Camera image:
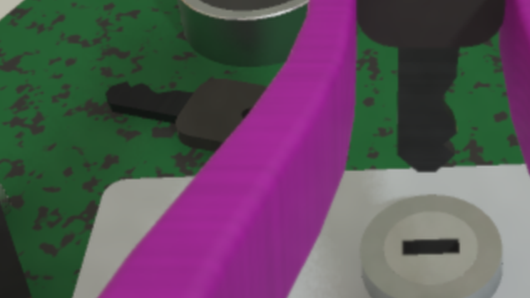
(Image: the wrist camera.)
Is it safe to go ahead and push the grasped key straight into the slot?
Not yet. Tilt the grasped key's top 4° to the left and 8° nearer to the camera, pivoting on its tip. Shift the grasped key 0.20 cm further from the camera. Then slide it straight in.
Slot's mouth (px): (430, 247)
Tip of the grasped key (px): (426, 166)
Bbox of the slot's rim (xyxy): [402, 238, 459, 255]
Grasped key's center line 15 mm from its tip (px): (428, 78)
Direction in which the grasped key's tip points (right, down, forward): [0.00, 0.91, 0.41]
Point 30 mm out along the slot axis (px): (421, 99)
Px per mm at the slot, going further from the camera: 5.0
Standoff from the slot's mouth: 1.89 cm
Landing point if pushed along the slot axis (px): (432, 256)
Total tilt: 9°
